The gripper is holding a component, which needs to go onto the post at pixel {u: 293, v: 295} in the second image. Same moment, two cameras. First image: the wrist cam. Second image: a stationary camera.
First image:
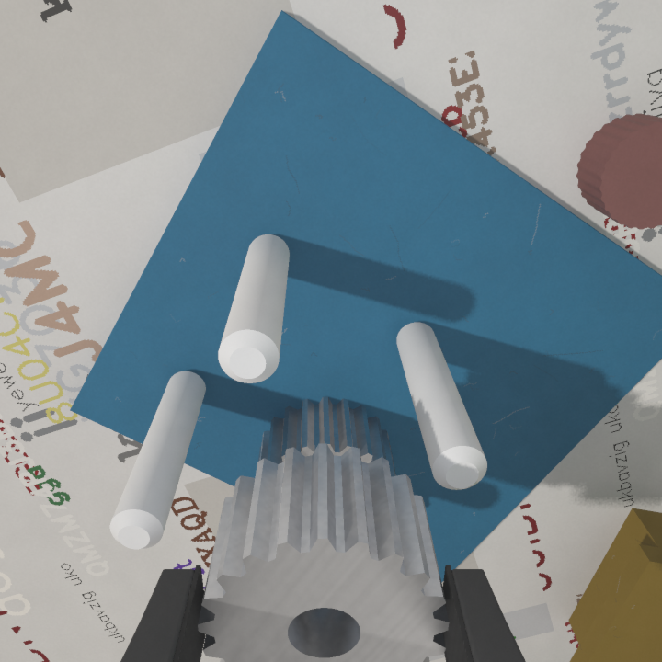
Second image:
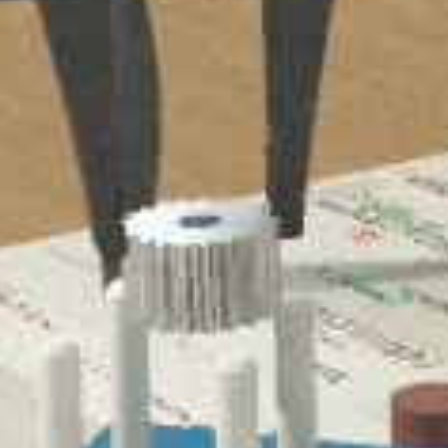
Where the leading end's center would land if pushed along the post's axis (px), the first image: [323, 518]
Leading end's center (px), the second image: [202, 308]
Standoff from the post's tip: 3 mm
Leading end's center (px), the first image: [323, 528]
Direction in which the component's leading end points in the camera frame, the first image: [0.00, -0.43, 0.90]
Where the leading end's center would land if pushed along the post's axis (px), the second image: [203, 318]
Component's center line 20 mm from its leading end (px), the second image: [199, 226]

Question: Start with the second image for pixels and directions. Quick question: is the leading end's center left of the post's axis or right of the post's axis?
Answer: Left

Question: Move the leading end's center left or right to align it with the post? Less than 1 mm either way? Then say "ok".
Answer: Right
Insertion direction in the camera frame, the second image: [0.02, 0.98, 0.19]
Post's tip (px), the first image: [462, 475]
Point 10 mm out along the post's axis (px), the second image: [293, 255]
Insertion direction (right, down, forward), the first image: [-0.02, -0.44, 0.90]
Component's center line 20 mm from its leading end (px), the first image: [324, 626]

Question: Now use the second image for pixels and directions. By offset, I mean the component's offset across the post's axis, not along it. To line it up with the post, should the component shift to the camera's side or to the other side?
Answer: the other side

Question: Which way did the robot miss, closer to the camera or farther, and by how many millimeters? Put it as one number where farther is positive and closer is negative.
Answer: -15 mm
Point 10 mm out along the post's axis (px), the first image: [476, 515]
